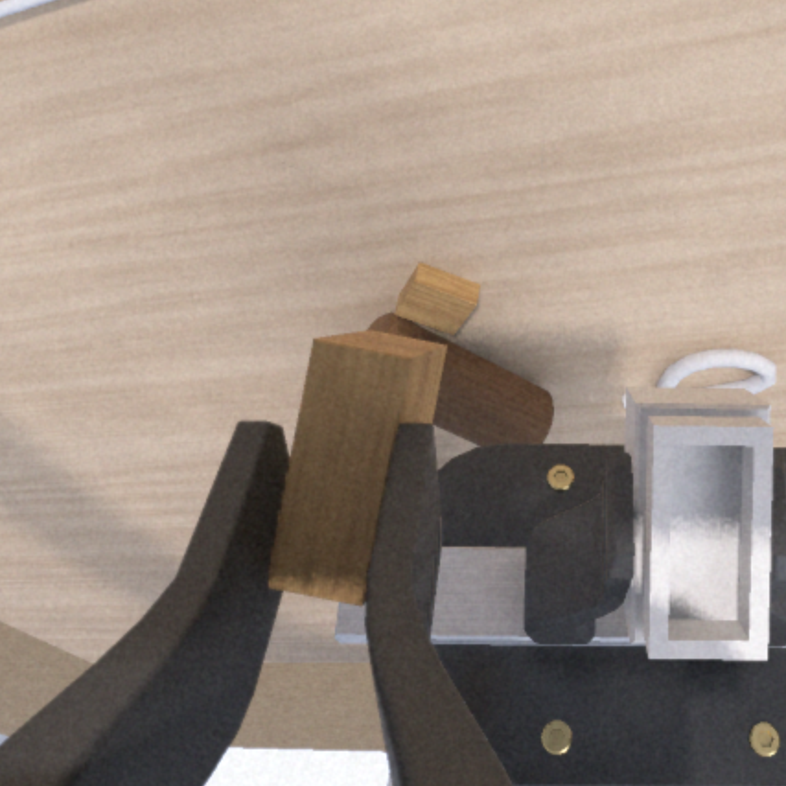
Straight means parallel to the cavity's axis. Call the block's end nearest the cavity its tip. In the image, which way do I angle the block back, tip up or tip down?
Tip up

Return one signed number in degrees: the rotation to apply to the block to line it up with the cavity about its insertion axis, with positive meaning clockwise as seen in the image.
-10

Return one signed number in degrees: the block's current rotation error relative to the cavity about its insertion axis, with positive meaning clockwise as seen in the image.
10

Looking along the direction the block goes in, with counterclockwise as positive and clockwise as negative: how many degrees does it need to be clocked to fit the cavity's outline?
10°

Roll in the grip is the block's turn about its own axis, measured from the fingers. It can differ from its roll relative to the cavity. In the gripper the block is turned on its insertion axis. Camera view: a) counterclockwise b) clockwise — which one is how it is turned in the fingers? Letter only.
b

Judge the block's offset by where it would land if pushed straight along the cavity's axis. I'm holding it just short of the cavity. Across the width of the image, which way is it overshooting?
To the left.

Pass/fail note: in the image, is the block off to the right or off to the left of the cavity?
Off to the left

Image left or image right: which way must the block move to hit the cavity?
Image right

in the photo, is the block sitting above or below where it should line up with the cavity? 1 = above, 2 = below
1

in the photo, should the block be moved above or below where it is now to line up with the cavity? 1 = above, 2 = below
2

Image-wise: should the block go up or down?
Down
